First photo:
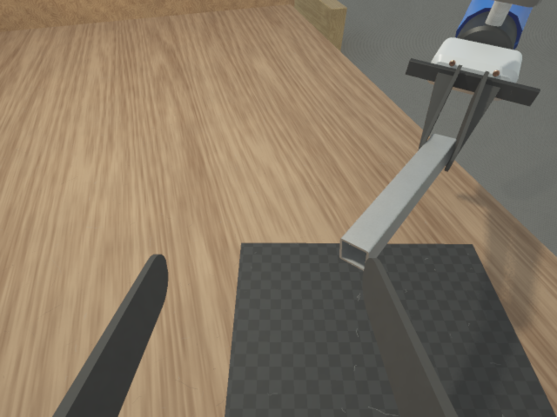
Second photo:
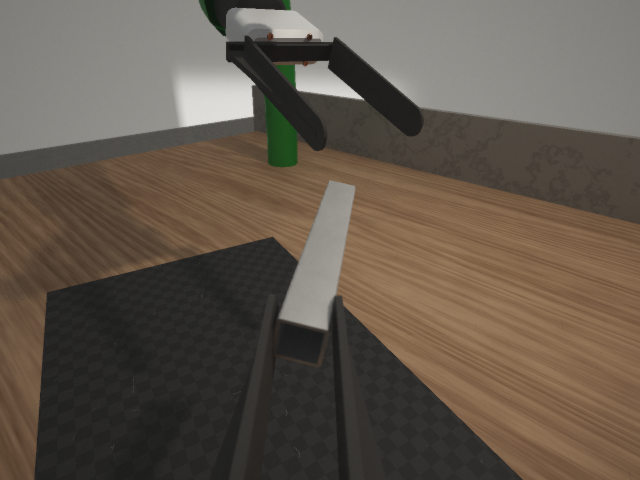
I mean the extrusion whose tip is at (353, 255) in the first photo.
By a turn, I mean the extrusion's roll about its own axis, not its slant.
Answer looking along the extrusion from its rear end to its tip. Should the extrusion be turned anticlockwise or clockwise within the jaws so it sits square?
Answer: anticlockwise

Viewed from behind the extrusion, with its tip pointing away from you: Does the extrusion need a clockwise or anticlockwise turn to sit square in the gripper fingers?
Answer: anticlockwise

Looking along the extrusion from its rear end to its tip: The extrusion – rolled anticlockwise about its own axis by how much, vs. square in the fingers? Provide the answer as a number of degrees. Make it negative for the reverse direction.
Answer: -9

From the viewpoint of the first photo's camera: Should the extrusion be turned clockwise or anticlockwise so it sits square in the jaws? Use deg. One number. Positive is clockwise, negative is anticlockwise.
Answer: 9
